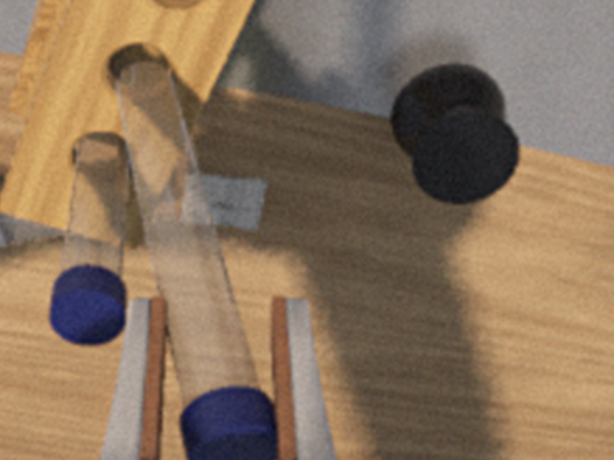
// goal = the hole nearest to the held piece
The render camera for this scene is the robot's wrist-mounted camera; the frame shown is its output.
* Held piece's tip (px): (143, 83)
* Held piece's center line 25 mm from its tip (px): (160, 153)
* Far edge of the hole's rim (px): (136, 102)
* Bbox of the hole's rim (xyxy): [105, 45, 171, 102]
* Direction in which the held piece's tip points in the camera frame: [-0.19, -0.74, 0.64]
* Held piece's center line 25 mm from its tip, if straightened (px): (140, 145)
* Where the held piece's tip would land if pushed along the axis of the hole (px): (143, 76)
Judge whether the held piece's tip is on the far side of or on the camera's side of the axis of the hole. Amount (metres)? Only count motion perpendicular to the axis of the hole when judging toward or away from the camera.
0.0003 m to the far side
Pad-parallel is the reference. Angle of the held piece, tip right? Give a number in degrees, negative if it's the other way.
-11.1
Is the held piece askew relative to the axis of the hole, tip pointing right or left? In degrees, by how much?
9.7° left
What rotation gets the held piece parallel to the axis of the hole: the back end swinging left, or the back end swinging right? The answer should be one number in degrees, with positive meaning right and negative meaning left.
-9.7
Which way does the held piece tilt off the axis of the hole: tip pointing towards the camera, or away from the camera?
Towards
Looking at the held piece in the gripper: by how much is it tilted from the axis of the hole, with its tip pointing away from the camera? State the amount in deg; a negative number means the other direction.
-4.2
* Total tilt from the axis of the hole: 10.5°
